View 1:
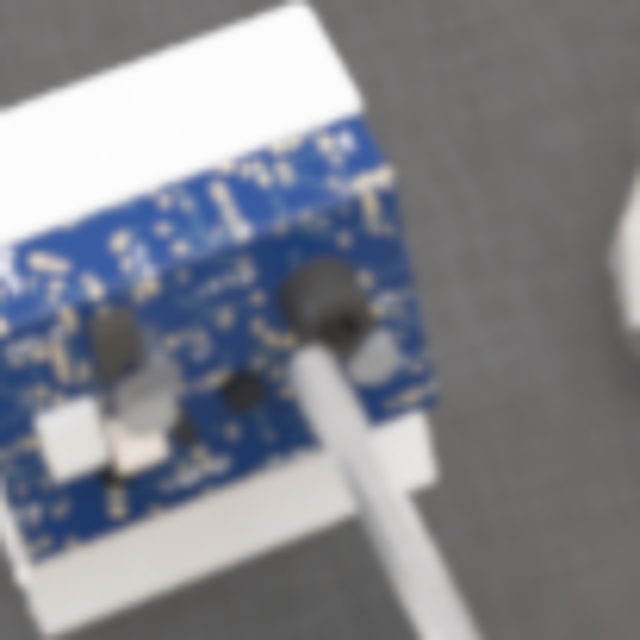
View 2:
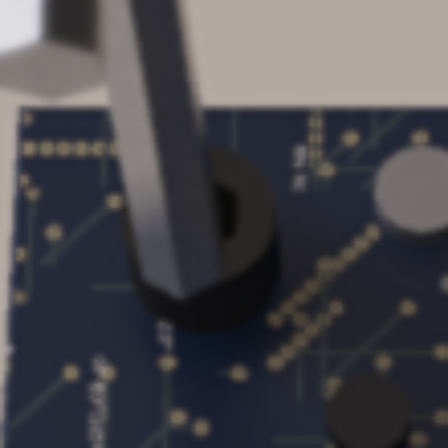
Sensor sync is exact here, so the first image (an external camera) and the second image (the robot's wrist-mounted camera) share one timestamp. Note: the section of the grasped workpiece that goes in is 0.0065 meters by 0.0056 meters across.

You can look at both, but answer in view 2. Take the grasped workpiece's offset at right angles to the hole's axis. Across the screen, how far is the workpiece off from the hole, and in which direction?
1.6 mm to the left

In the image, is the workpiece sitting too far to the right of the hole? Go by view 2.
No

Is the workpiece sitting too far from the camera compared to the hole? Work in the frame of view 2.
No
